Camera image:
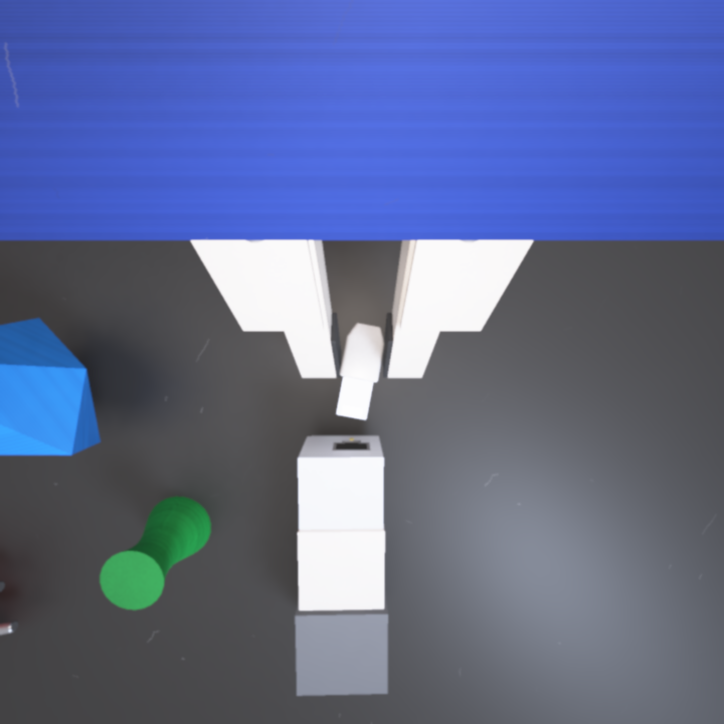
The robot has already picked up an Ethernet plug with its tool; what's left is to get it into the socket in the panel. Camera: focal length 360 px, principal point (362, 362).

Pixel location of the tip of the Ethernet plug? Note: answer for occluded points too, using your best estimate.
(351, 416)
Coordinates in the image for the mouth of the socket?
(351, 446)
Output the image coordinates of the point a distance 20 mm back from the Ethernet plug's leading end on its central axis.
(360, 366)
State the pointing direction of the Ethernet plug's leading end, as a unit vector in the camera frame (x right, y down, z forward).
[-0.18, 0.98, -0.06]
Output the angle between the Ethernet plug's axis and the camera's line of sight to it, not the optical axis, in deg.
84
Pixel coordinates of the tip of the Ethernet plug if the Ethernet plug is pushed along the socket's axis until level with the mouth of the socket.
(351, 443)
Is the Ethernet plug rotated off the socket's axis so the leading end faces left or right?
Left
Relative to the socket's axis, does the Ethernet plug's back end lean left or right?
Right
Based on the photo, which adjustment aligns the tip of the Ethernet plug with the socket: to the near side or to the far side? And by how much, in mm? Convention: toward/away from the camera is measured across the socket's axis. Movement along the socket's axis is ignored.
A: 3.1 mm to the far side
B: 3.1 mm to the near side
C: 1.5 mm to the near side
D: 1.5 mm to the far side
B
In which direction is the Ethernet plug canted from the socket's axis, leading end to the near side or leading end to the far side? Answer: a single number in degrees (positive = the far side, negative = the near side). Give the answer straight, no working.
-9
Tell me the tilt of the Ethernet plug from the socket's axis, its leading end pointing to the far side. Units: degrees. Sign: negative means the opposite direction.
-9
